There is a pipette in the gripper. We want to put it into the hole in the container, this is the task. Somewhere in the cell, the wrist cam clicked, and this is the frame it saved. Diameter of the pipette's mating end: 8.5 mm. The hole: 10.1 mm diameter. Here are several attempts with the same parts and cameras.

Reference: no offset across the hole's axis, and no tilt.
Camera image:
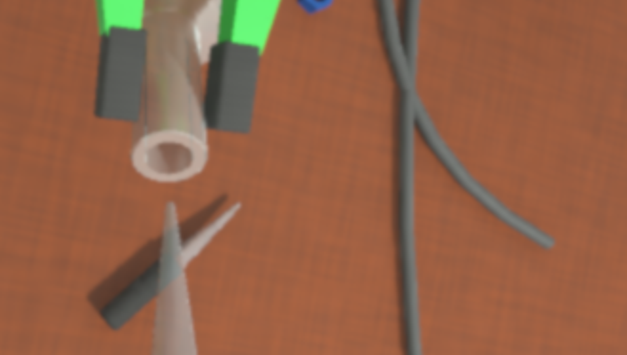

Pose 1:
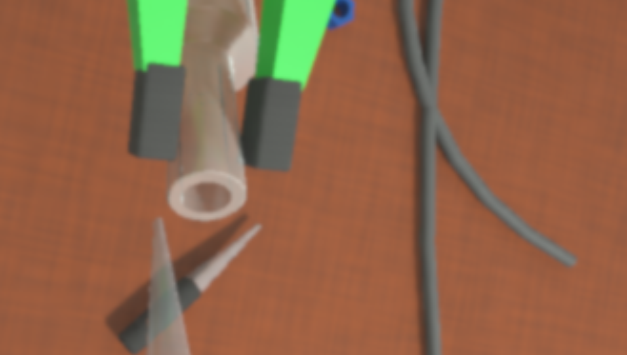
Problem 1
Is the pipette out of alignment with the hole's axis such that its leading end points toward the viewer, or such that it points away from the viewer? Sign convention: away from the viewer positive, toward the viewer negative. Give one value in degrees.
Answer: 6
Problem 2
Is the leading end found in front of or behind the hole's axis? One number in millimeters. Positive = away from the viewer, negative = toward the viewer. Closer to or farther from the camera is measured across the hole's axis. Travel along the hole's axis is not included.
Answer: 4.5
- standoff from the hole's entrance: 1.8 mm

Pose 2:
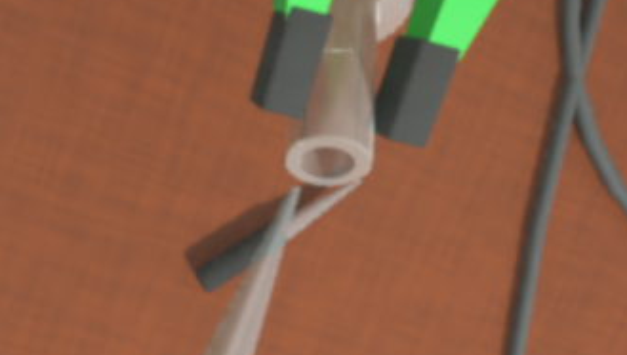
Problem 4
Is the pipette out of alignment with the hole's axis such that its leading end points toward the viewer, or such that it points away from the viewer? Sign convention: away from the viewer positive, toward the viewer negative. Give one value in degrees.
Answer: -7
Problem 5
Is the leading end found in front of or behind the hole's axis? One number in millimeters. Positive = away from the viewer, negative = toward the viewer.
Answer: -3.9
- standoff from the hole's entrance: 8.3 mm

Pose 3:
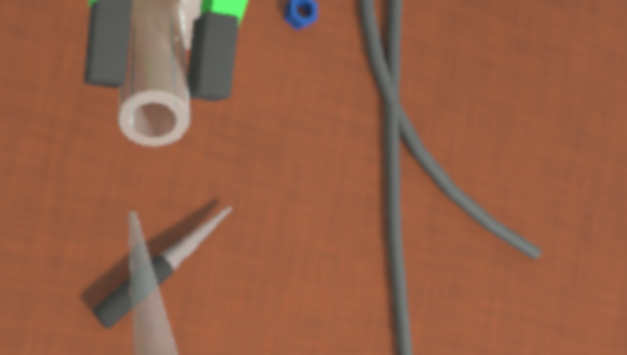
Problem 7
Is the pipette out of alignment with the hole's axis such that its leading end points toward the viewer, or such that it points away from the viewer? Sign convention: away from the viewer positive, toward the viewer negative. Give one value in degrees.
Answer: -1
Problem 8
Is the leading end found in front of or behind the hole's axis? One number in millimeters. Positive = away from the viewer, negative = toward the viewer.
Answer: 3.1
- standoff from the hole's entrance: 24.5 mm

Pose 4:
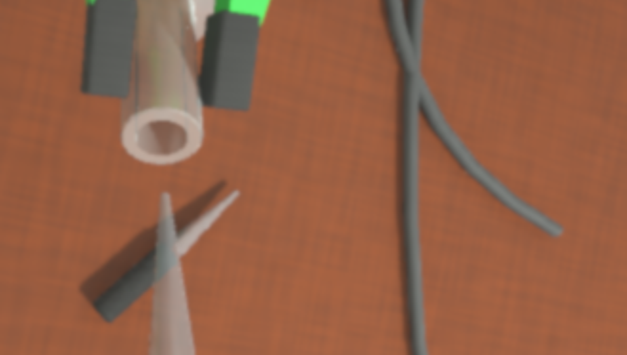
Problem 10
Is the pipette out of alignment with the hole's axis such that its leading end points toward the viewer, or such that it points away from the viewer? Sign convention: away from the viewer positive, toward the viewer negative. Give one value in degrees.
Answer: -3
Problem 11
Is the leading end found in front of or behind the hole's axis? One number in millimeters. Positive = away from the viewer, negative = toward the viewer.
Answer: 6.4
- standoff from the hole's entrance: 8.6 mm

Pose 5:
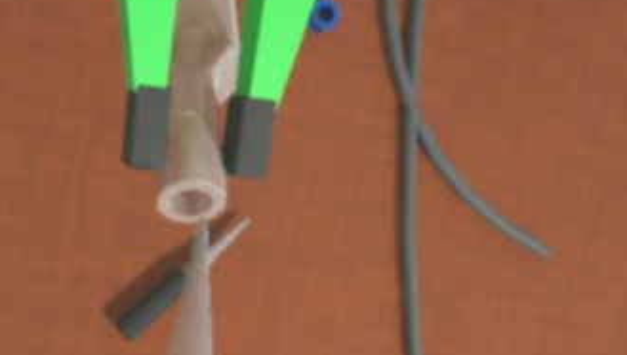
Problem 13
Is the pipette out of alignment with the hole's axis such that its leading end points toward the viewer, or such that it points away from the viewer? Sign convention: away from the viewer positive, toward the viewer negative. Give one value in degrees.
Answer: 7
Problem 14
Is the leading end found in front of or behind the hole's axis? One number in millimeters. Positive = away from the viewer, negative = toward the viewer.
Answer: -9.4
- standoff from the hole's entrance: 11.1 mm

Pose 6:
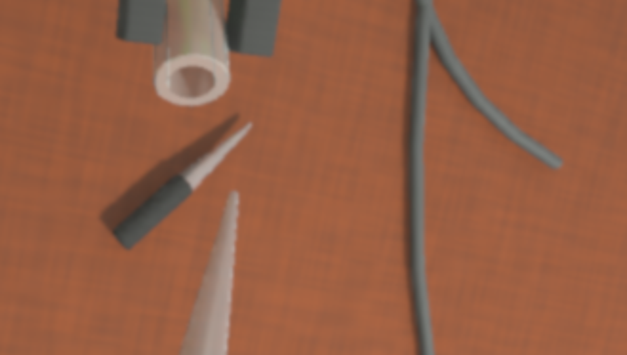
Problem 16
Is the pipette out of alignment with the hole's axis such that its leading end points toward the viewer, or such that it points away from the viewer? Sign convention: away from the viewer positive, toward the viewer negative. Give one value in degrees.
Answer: 2
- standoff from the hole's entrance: 27.2 mm

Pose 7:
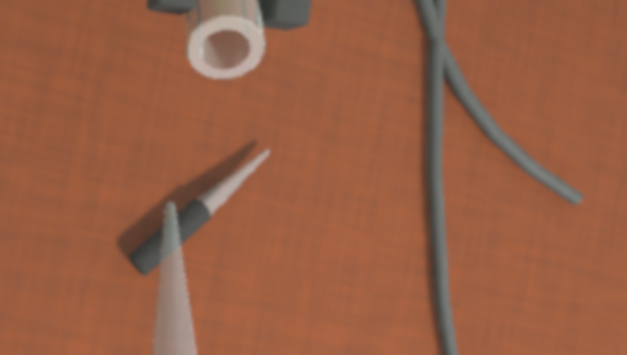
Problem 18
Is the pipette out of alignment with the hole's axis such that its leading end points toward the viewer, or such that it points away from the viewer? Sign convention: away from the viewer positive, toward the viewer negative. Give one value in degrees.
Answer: 0
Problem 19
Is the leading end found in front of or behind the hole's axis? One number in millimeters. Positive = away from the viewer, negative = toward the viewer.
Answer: 14.0
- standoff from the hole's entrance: 27.4 mm
